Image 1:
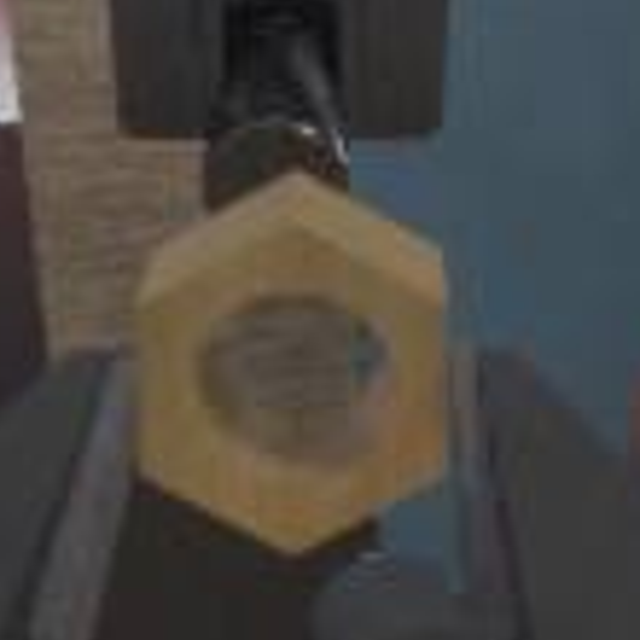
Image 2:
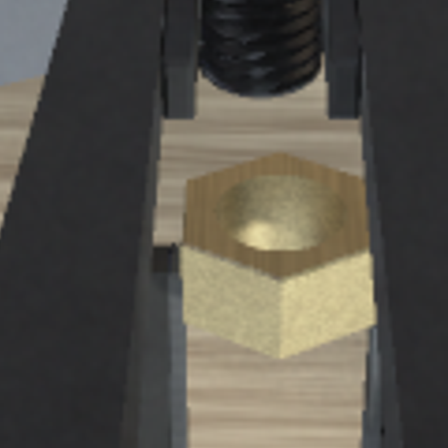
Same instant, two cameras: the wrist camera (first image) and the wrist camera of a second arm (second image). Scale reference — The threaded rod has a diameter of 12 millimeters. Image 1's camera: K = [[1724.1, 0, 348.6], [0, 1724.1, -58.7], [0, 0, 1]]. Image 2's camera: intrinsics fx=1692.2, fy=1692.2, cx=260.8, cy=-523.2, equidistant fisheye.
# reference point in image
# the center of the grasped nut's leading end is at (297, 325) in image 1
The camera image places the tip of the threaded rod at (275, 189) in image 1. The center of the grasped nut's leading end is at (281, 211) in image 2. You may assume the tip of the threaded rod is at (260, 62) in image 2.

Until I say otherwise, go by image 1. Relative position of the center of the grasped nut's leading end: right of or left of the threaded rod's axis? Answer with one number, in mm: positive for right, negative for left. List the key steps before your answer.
Leading end at (297, 325), threaded rod at (275, 189)
Gap along the axis ≈ 19.9 mm
Pushed straight on, it lands at (301, 198)
Its miss has a component of 26.4 px right
Scale that way ≈ 12.71 px/mm
Offset = 26.4 / 12.71 = 2.1 mm
So: 2.1
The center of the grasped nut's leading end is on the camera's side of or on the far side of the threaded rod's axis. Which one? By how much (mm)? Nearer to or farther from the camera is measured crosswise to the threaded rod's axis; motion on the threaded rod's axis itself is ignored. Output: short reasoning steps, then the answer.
Image 1: leading end at (297, 325), threaded rod at (275, 189)
Image 2: leading end at (281, 211), threaded rod at (260, 62)
Let g be the gap along the axis, d the offset away from image 1's camera, and s the offset to the right in image 1
s ≈ 2.1 mm
In image 1 it looks 9.0 mm out along the axis: 0.42 g + 0.91 d - 0.02 s = 9.0
In image 2 it looks 15.2 mm out along the axis: 0.79 g - 0.62 d - 0.03 s = 15.2
Solving: g = 19.9 mm, d = 0.7 mm
So: far side, 0.7 mm
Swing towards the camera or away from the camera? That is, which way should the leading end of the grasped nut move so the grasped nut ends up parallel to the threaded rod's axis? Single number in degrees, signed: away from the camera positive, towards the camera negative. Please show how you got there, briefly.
If it were straight, the grasped nut would be seen about 29° from end-on
It's seen about 23° from end-on
Its tail end leans 29 - 23 = 6° towards the camera, so its leading end points away from the camera
So: -6
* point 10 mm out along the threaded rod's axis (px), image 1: (271, 247)
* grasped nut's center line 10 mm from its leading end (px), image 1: (292, 390)
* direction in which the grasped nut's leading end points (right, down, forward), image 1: [0.00, -0.18, 0.98]
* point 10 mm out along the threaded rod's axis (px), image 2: (260, 143)
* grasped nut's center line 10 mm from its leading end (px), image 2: (279, 287)
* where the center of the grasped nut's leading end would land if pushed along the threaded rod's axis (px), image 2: (282, 57)
